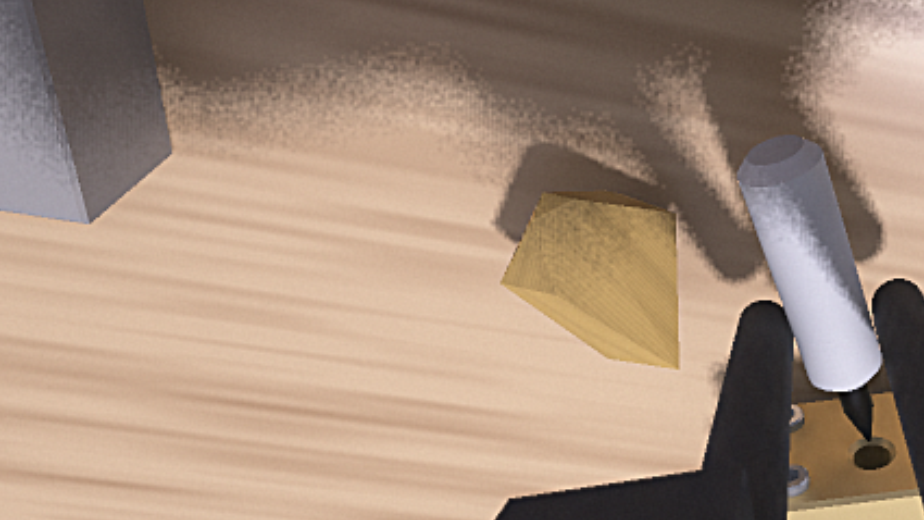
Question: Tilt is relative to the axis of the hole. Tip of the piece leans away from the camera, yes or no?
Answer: Yes
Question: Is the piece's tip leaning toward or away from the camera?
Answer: It's leaning away from the camera.
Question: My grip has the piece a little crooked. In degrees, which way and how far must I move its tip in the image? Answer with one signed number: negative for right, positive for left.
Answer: 9°
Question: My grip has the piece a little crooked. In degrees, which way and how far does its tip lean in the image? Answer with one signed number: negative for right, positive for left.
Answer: -9°
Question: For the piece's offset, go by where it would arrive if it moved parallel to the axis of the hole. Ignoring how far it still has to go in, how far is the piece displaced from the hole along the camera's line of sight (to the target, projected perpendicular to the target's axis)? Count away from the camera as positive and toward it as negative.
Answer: +1.6 mm
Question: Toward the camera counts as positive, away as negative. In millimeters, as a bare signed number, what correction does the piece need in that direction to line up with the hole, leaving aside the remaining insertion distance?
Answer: 1.6
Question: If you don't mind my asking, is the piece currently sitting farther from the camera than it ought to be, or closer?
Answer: farther
